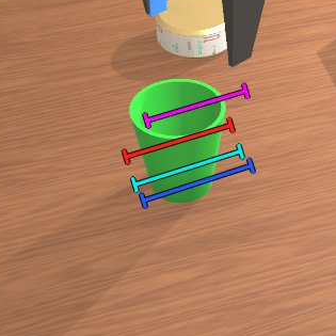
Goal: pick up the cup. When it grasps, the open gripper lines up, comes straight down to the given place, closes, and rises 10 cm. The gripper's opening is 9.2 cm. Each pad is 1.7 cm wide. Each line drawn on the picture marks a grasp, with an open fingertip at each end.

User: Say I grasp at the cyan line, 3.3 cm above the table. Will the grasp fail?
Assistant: No
